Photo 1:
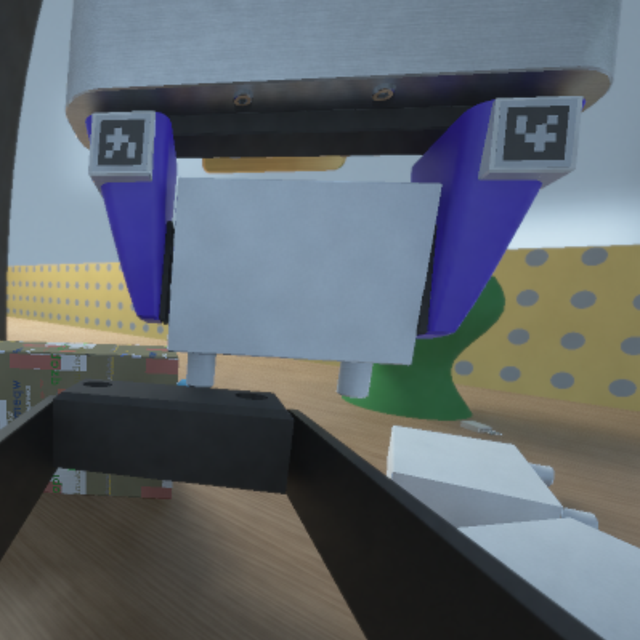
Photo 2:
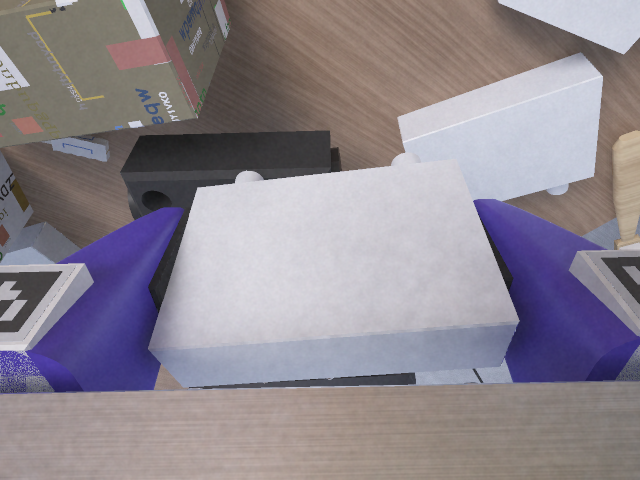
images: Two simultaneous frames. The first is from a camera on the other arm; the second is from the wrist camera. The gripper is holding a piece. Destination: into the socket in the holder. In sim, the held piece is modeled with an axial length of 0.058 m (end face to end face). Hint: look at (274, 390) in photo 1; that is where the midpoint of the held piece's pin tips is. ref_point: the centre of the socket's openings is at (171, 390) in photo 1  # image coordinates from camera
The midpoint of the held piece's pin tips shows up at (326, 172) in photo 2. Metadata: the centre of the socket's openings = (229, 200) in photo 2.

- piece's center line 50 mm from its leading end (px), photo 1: (294, 217)
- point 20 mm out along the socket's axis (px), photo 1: (176, 321)
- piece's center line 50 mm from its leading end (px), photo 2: (330, 324)
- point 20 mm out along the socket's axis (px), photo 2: (218, 248)
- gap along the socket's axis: 0.3 mm
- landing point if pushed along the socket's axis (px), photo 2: (326, 171)
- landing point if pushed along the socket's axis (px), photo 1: (274, 391)
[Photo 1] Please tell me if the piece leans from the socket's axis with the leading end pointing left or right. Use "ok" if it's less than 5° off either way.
ok
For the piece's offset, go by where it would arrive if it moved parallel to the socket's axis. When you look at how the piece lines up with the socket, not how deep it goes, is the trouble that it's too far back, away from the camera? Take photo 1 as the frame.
Yes
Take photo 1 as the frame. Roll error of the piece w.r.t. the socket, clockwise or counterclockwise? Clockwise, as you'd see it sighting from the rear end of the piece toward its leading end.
counterclockwise
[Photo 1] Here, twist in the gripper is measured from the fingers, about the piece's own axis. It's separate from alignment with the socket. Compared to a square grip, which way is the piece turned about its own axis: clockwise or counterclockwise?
counterclockwise
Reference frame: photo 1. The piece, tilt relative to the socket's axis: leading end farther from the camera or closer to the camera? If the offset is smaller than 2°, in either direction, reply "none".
none
